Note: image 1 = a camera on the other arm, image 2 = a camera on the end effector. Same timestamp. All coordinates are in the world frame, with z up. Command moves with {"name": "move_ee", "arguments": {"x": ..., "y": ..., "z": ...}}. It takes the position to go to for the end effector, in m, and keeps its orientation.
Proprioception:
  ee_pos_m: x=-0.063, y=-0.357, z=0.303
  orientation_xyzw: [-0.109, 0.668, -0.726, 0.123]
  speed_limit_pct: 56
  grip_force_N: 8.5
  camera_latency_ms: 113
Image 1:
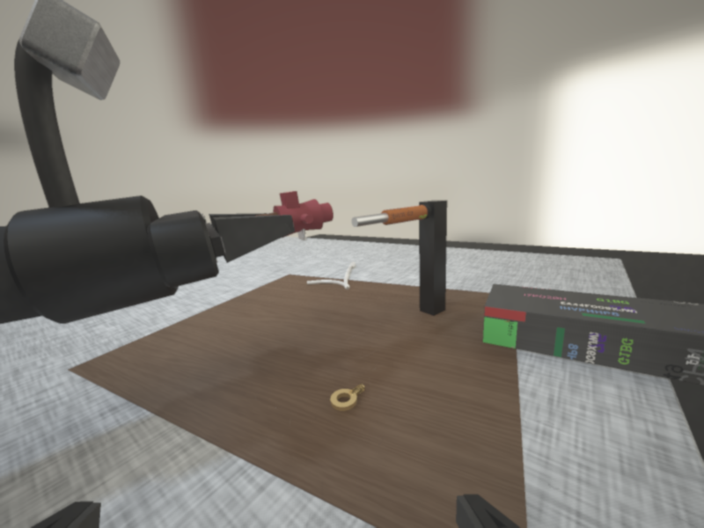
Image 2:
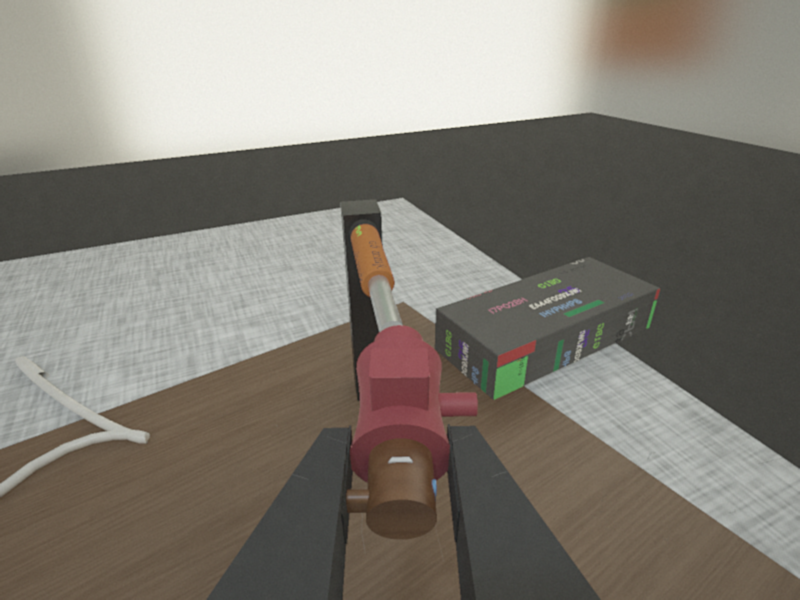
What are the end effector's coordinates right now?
x=-0.063, y=-0.357, z=0.303
